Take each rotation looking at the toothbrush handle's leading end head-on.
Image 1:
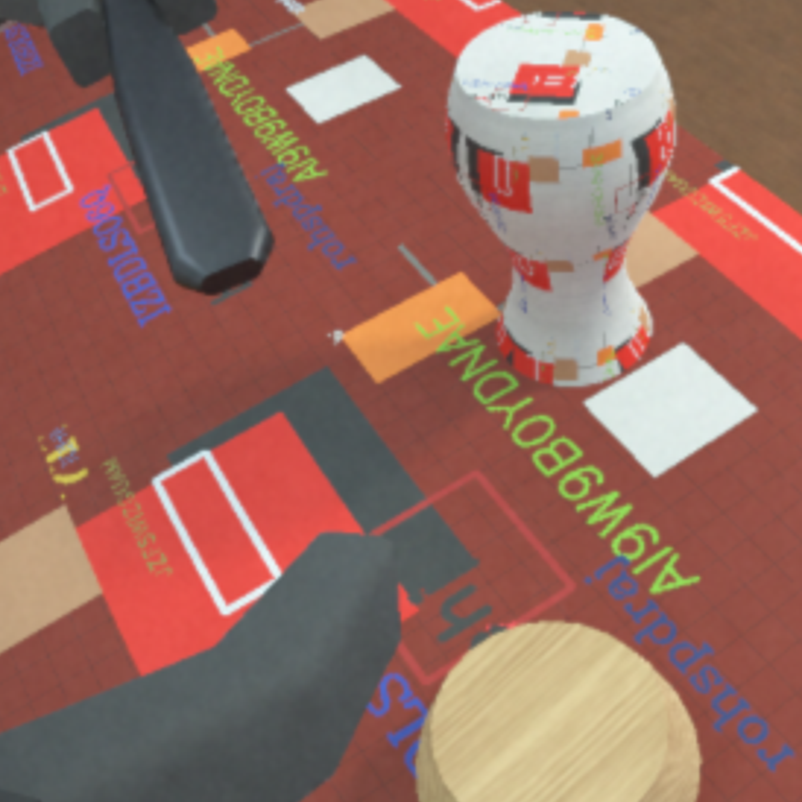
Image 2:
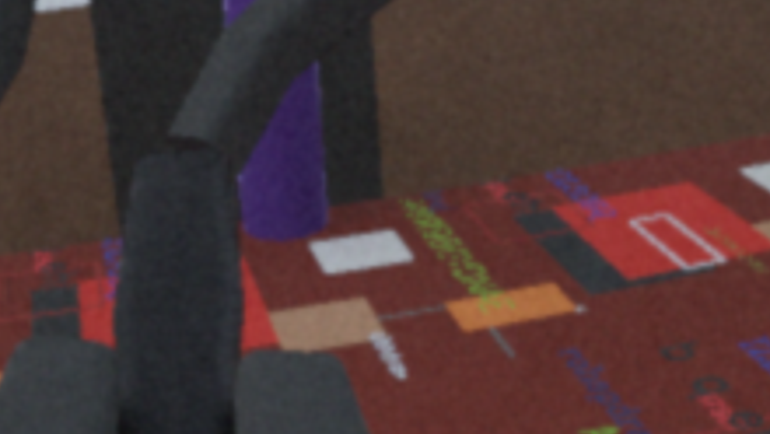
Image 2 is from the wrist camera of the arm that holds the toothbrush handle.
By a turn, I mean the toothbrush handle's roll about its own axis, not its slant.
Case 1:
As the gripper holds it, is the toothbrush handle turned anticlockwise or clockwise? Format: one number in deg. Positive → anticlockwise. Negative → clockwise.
-9
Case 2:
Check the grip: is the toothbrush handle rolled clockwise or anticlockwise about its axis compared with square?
clockwise
